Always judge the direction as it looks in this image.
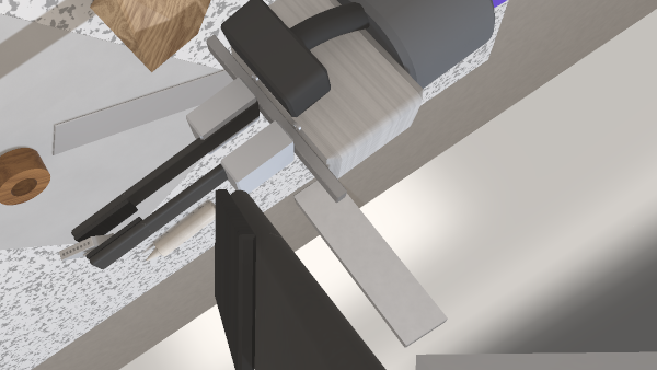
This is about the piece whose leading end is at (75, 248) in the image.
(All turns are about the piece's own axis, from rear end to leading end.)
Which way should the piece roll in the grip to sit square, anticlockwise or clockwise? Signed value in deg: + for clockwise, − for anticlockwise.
-18

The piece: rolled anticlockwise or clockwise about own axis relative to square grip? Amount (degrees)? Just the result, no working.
Clockwise, 18 degrees
